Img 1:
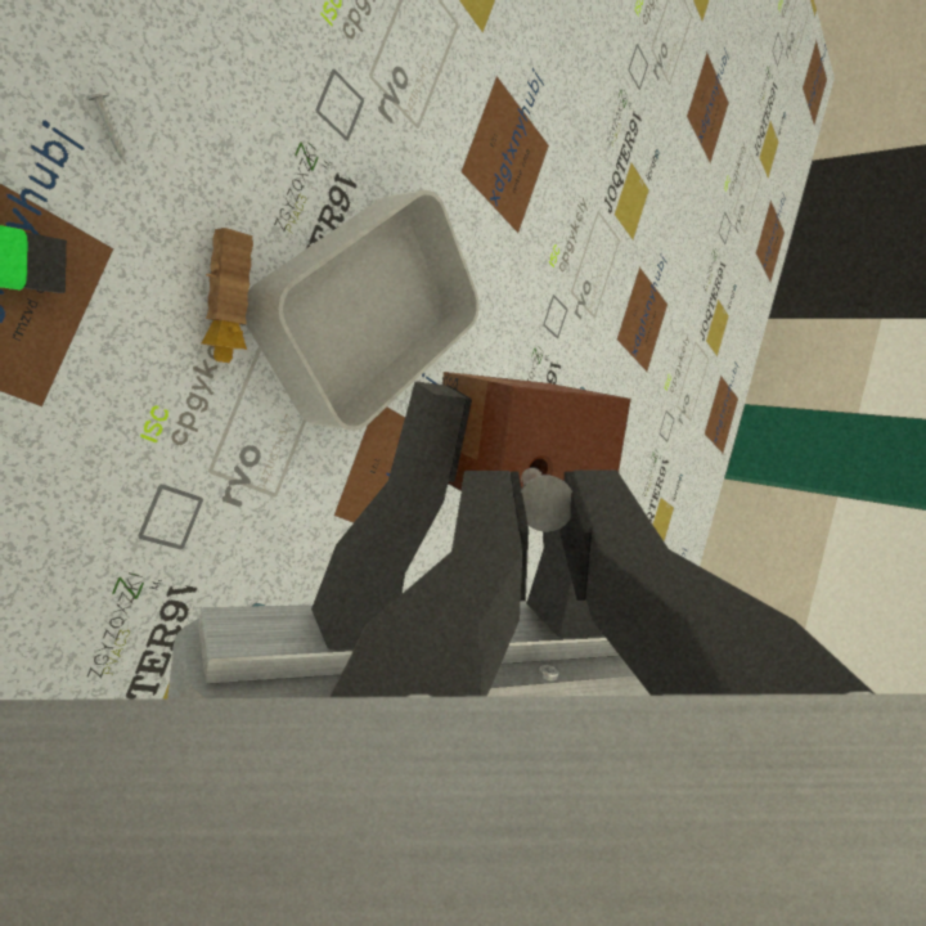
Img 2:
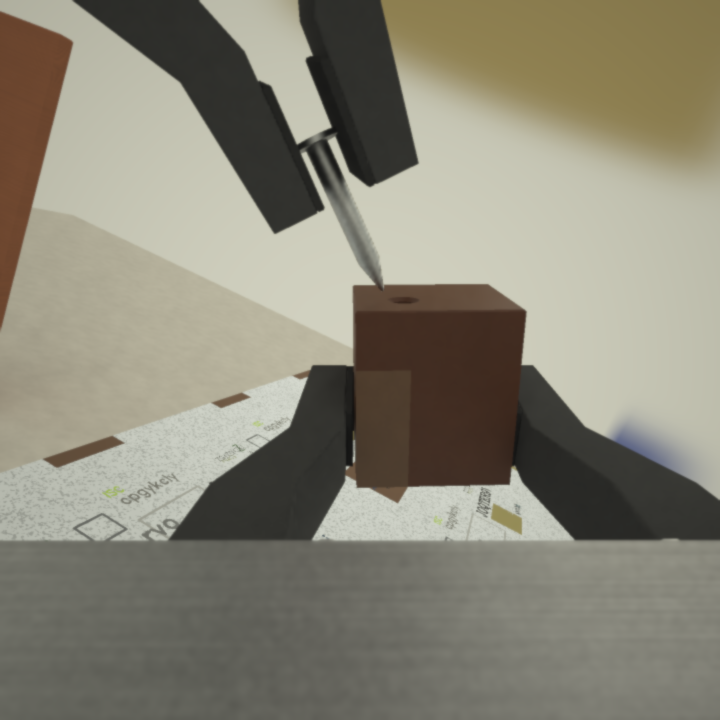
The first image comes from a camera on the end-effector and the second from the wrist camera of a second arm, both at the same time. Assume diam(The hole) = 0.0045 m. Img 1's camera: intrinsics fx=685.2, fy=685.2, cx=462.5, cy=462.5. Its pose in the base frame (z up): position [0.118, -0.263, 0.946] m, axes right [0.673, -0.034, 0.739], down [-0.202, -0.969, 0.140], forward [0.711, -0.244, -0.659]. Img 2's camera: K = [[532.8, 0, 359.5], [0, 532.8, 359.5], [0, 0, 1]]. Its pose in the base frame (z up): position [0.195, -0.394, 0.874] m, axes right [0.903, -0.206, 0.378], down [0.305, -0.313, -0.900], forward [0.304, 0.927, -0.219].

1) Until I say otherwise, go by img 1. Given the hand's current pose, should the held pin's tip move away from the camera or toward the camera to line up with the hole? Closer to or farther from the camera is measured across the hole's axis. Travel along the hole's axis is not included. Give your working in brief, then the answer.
Img 1: tip at [528, 472], hole at [540, 469]
Img 2: tip at [382, 290], hole at [403, 300]
Let g be the gap along the axis, d the offset away from img 1's camera, and s the offset downward in img 1
s ≈ 1.6 mm
In img 1 it looks -2.0 mm out along the axis: 0.56 g + 0.83 d - 0.01 s = -2.0
In img 2 it looks 1.7 mm out along the axis: 0.98 g - 0.04 d - 0.2 s = 1.7
Solving: g = 1.9 mm, d = -3.7 mm
Answer: Away
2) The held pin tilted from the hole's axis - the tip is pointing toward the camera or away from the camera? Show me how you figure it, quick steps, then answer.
Tip at [528, 472]
20 mm back along its center line: [540, 493]
If it were straight, that would be at [586, 497]
The difference has a component of 37.6 px toward the camera
At about 4.68 px/mm, that's 37.6 / 4.68 = 8.0 mm
Its back end leans asin(8.0 / 20) = 24° that way, so its tip points away from the camera
Answer: Away
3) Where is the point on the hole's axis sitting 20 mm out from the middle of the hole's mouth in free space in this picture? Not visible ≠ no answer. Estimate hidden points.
[598, 493]
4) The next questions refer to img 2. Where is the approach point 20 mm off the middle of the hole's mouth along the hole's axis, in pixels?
[406, 188]
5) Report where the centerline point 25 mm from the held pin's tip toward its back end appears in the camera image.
[323, 160]
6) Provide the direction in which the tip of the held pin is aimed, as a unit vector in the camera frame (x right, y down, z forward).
[0.42, 0.86, 0.29]
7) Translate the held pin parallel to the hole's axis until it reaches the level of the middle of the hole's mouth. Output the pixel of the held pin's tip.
[382, 300]
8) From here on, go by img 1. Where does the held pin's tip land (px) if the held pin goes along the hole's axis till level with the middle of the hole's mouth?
[523, 470]
